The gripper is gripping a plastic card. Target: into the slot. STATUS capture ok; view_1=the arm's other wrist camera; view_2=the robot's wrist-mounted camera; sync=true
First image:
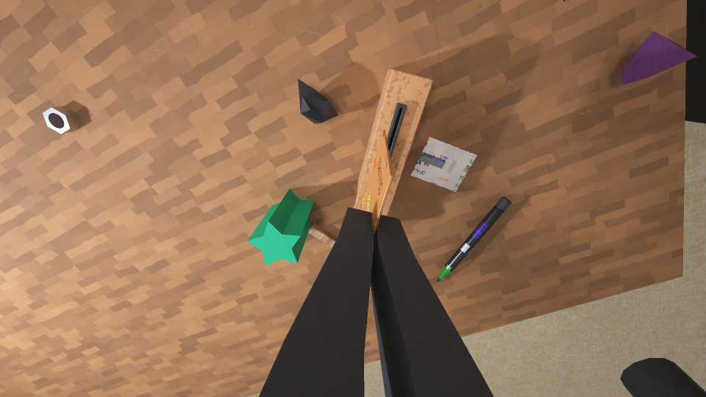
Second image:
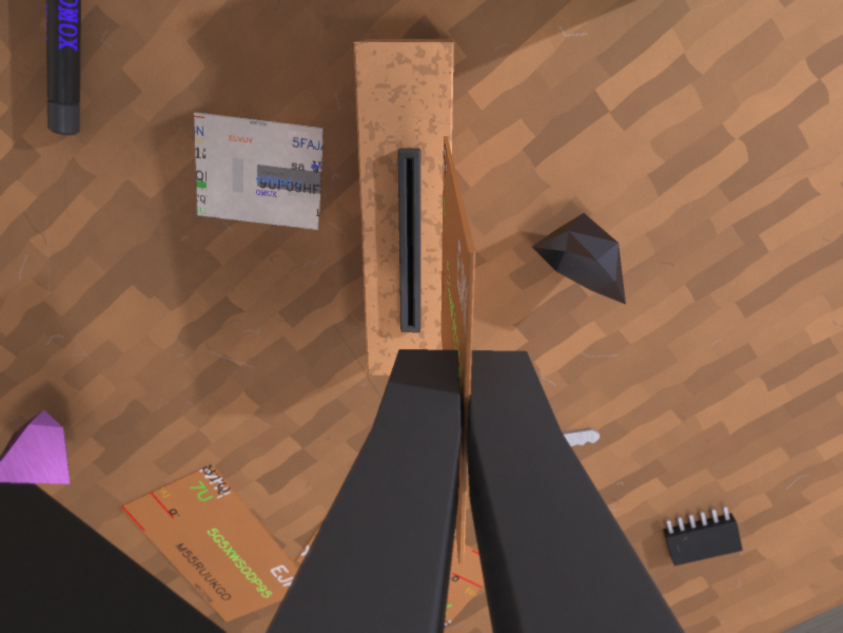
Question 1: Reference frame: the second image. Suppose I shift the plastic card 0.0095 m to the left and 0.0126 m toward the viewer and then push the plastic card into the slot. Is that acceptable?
No. That move goes the wrong way. Swing the plastic card's rear end 3° to the left, pivoting on its tip. Move the plastic card 0.0095 m to the left and 0.0126 m away from the viewer. Then slide it straight in.
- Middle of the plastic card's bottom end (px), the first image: (372, 171)
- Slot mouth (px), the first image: (389, 146)
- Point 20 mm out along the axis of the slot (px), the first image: (392, 154)
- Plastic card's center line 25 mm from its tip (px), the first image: (371, 184)
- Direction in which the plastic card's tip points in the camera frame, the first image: [0.08, -0.40, 0.91]
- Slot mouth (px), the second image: (409, 247)
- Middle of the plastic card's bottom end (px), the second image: (443, 239)
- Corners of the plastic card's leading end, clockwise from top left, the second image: (443, 141), (447, 141), (444, 325), (441, 325)
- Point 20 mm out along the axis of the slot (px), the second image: (406, 269)
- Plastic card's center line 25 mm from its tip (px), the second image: (447, 273)
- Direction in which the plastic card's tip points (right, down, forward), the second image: [-0.01, -0.43, 0.90]
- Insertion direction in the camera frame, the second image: [0.04, -0.42, 0.91]
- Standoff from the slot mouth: 0.0278 m
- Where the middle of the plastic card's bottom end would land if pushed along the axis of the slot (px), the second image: (444, 211)
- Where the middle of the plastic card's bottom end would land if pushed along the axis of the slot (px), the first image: (371, 158)
